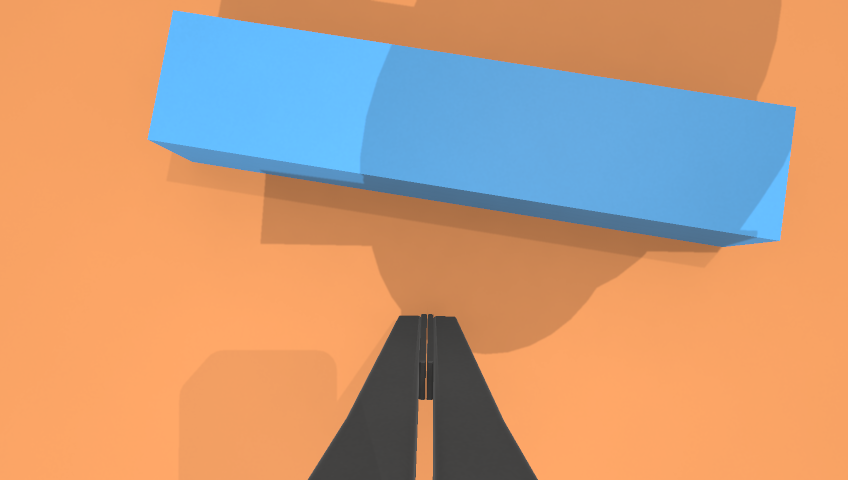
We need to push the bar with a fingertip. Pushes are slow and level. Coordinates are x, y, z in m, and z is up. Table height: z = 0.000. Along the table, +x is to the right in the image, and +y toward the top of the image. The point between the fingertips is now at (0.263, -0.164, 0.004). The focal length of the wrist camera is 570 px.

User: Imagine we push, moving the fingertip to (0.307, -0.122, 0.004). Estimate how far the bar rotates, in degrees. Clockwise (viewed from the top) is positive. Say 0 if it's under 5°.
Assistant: -15

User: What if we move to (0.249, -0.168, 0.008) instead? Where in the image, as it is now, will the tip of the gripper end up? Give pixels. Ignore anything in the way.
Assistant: (372, 350)

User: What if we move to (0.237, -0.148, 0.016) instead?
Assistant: (317, 268)
